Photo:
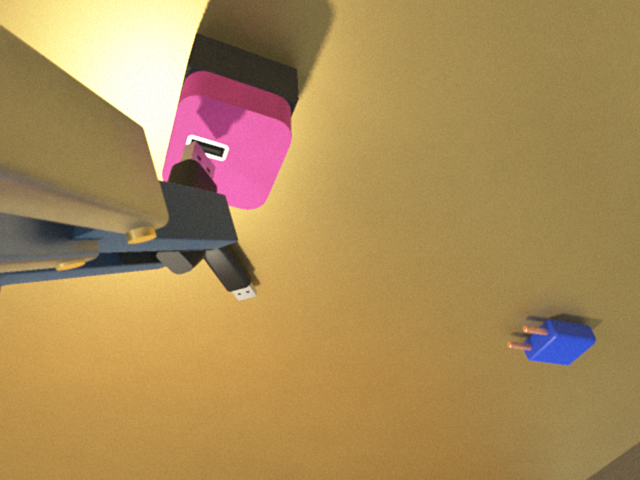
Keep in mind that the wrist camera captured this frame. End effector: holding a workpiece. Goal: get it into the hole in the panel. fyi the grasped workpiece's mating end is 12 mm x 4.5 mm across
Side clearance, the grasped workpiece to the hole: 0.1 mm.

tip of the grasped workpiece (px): [200, 156]
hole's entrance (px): [207, 148]
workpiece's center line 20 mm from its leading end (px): [191, 194]
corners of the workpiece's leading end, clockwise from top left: [184, 145], [195, 140], [216, 166], [204, 171]
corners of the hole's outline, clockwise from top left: [191, 137], [225, 147], [222, 158], [188, 148]
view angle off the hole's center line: 35°
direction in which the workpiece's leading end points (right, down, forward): [-0.02, -0.71, 0.70]
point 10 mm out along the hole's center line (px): [204, 165]
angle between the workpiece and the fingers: 48°
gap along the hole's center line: 10 mm
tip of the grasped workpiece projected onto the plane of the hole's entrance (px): [203, 139]
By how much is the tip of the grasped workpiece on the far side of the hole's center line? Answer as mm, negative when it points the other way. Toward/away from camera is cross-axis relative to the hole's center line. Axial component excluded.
-3
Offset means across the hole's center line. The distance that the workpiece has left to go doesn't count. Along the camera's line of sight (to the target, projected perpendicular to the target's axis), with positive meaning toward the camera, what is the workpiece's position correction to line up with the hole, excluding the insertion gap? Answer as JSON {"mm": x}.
{"mm": -3}
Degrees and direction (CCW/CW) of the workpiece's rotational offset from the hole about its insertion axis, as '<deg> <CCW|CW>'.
43 CW
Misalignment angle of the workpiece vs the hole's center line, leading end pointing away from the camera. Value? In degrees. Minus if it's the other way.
-1
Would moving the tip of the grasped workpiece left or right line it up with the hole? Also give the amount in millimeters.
2 mm right
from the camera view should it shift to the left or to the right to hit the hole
to the right
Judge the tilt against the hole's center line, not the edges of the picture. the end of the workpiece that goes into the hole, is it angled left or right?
right
